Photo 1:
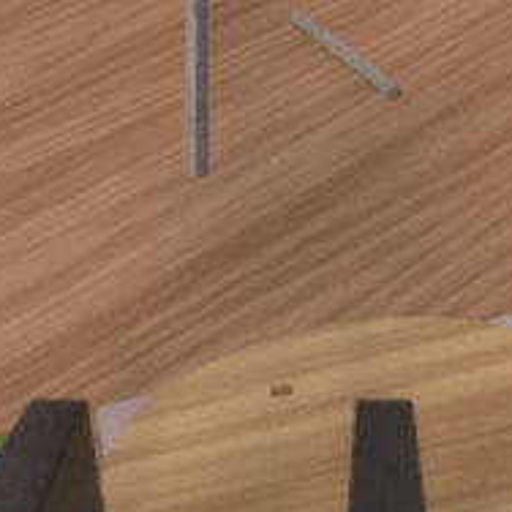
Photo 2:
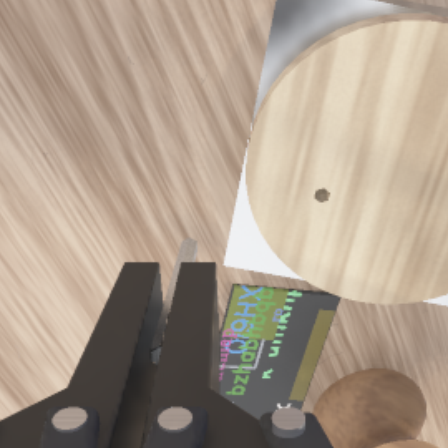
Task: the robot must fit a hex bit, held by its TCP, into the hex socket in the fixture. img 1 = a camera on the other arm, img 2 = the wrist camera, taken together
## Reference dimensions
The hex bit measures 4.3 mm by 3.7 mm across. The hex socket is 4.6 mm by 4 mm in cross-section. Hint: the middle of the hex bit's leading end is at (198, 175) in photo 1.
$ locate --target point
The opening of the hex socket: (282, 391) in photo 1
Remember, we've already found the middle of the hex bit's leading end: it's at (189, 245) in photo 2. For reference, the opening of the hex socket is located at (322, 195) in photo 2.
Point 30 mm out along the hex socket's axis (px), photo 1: (251, 227)
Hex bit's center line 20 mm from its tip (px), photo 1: (198, 62)
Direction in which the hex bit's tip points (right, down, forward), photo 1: [-0.07, 0.89, 0.45]
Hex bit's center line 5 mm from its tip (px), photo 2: (187, 252)
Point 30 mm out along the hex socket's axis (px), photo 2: (326, 253)
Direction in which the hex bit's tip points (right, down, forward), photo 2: [-0.02, -0.39, 0.92]
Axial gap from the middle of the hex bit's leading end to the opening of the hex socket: 30 mm
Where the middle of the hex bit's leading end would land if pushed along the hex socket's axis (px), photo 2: (201, 188)
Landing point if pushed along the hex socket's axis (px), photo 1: (229, 323)
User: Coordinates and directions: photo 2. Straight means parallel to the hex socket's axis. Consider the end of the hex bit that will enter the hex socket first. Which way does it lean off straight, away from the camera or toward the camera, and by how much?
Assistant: Away from the camera, 11°
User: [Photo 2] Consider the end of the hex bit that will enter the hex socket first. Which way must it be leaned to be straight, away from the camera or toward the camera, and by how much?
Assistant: Toward the camera, 11°
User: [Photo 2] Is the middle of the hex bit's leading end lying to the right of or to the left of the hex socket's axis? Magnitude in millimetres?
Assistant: Left, 33 mm
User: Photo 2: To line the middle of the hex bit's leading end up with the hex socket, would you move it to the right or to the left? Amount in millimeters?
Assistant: Right, 33 mm
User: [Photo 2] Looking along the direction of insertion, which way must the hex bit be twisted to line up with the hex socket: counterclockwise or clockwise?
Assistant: clockwise
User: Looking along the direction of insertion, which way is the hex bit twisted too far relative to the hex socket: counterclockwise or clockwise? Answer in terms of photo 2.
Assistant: counterclockwise
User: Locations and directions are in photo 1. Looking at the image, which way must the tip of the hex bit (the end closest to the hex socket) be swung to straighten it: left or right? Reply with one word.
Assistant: right
